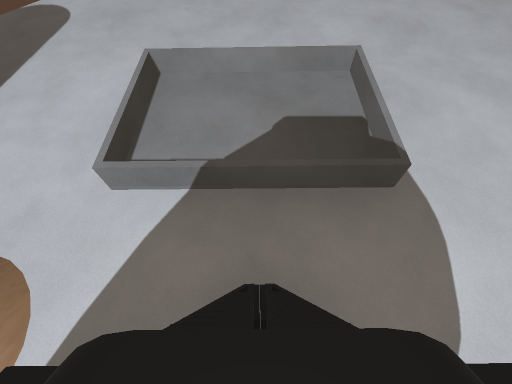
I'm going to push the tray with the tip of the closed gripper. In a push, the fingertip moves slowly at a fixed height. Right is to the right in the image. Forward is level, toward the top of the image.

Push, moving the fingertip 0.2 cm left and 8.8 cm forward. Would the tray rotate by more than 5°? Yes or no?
No
